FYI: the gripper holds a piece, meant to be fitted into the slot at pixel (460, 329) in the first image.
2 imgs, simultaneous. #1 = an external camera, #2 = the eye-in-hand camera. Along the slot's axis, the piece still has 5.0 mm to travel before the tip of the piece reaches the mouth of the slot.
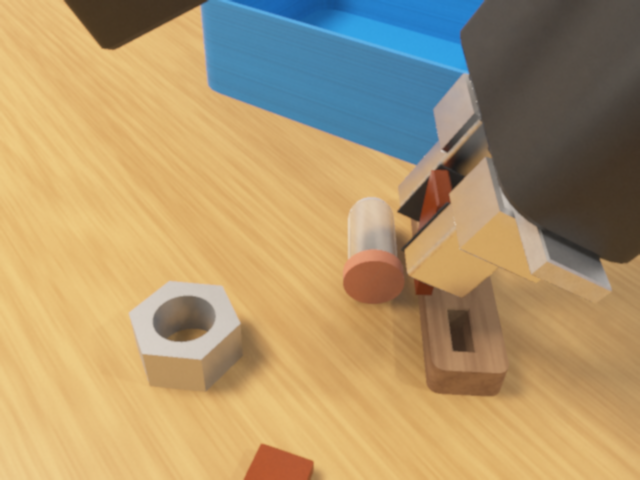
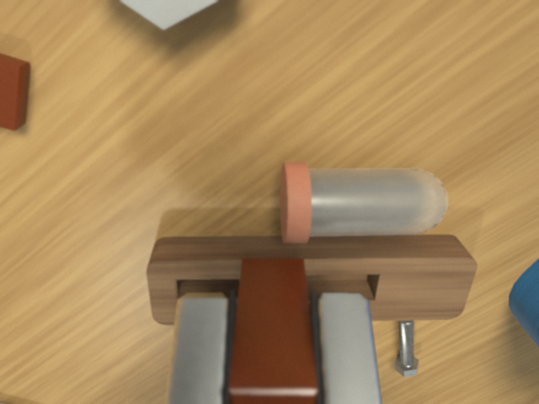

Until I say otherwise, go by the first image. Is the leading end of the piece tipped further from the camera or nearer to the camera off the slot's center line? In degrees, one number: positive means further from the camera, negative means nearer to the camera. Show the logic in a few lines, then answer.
Leading end at (421, 277)
30 mm back along its center line: (436, 215)
If it were straight, that would be at (433, 210)
The difference has a component of 3.5 px nearer to the camera
At about 1.95 px/mm, that's 3.5 / 1.95 = 1.8 mm
Its back end leans asin(1.8 / 30) = 3° that way, so its leading end points further from the camera
Answer: 3
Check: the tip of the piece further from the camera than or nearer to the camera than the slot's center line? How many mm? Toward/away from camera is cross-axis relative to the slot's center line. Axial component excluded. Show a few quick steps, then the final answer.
The first image: leading end at (421, 277), slot at (460, 329)
The second image: leading end at (272, 265), slot at (208, 290)
Let g be the gap along the axis, d the offset away from the first image's camera, and s the offset to the right in the first image
s ≈ -16.7 mm
In the first image it looks 13.6 mm out along the axis: 0.68 g + 0.73 d + 0.04 s = 13.6
In the second image it looks 17.0 mm across the axis (right is positive): 0.99 d - 0.14 s = 17.0
Solving: g = 5.1 mm, d = 14.8 mm
Answer: 14.8 mm further
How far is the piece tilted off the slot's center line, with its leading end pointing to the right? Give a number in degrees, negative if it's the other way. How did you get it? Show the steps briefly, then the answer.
Leading end at (421, 277)
30 mm back along its center line: (436, 215)
If it were straight, that would be at (433, 210)
The difference has a component of 3.9 px to the right
At about 3.19 px/mm, that's 3.9 / 3.19 = 1.2 mm
Its back end leans asin(1.2 / 30) = 2° that way, so its leading end points to the left
Answer: -2
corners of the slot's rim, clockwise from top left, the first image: (447, 308), (468, 309), (475, 351), (452, 350)
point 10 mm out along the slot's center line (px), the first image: (466, 308)
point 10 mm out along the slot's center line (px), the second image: (206, 313)
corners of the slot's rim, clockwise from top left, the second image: (176, 280), (239, 280), (239, 299), (177, 300)
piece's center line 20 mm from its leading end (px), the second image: (273, 318)
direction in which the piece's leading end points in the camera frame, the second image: [0.02, -0.50, 0.87]
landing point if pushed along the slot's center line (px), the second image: (271, 254)
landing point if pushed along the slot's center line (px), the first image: (419, 287)
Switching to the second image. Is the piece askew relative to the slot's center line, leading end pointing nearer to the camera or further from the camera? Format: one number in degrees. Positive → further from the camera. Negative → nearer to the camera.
-1
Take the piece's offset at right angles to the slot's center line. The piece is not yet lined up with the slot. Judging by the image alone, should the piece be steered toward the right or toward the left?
Toward the left
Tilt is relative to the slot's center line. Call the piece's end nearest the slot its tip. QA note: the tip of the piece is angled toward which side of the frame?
Right
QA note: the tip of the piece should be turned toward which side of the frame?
Left
